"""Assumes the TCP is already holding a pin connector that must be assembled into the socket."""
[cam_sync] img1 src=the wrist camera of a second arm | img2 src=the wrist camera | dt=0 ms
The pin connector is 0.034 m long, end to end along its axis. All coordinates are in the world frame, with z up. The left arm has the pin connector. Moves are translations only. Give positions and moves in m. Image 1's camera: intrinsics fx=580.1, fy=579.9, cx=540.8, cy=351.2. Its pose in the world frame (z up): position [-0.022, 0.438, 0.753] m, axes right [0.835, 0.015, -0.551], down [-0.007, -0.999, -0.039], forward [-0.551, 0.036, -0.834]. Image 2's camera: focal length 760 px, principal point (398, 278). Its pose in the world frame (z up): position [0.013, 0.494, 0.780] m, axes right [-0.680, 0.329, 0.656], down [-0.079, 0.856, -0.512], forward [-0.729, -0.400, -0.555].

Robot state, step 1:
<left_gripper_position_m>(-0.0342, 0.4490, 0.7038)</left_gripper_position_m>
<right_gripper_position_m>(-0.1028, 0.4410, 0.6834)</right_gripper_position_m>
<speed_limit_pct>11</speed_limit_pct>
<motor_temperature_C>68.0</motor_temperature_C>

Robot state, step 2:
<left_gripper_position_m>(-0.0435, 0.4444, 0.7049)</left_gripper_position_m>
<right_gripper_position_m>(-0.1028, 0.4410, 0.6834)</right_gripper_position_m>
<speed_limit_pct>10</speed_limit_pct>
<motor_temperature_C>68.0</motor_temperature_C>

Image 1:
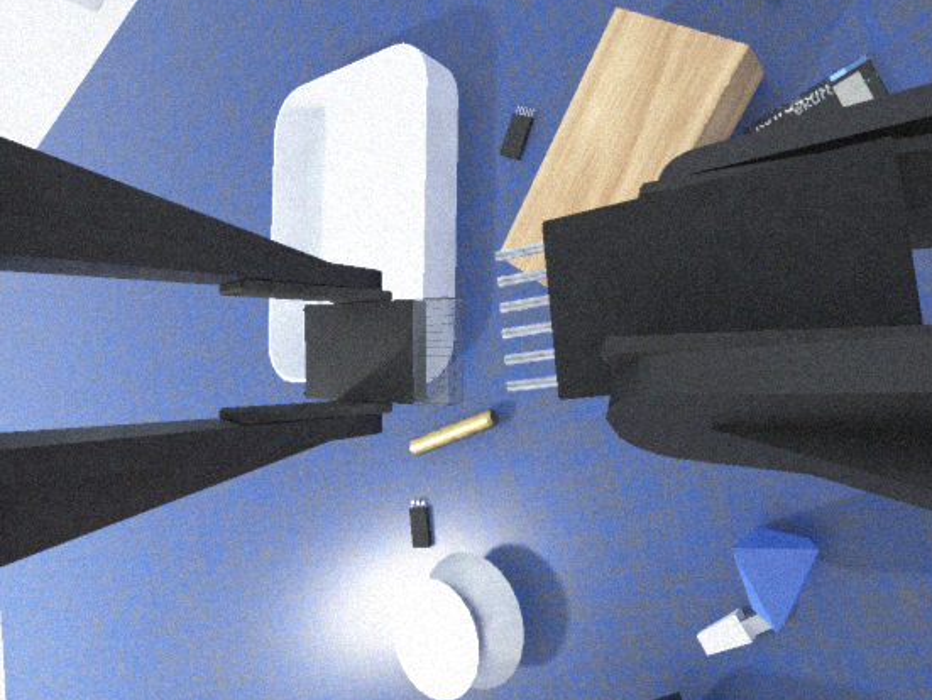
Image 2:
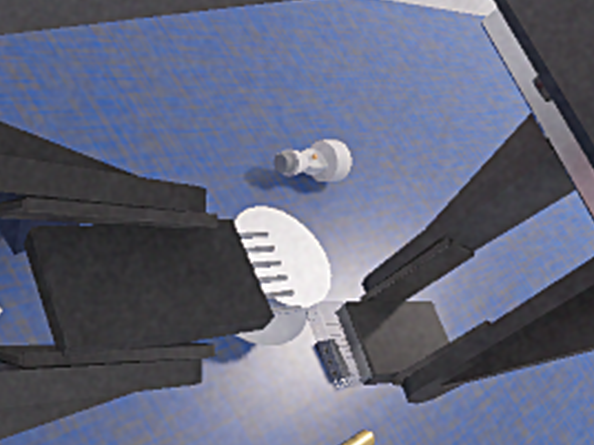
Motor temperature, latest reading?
68.0 C

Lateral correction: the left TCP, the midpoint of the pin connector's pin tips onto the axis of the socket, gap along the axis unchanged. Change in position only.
(-0.0032, -0.0017, -0.0284)

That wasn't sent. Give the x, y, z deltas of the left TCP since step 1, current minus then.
(-0.0093, -0.0046, 0.0011)

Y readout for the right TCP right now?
0.4410
